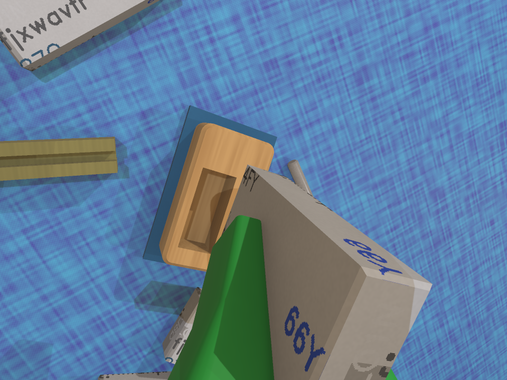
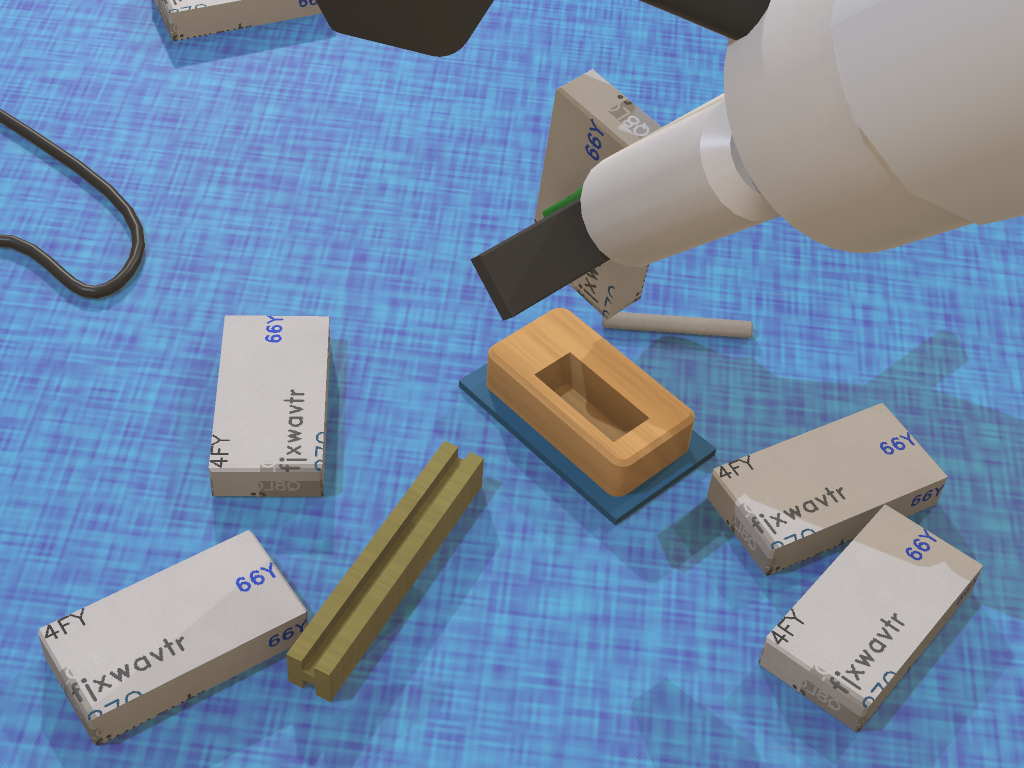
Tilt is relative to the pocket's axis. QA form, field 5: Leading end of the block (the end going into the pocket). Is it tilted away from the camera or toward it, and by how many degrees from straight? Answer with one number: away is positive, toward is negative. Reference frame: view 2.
6°

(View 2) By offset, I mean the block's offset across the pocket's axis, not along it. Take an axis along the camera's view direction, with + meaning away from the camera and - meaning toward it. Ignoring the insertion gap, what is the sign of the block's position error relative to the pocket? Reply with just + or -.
+

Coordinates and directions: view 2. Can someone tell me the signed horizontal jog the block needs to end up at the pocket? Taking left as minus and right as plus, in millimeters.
+7 mm

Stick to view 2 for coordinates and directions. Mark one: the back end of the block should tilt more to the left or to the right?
left
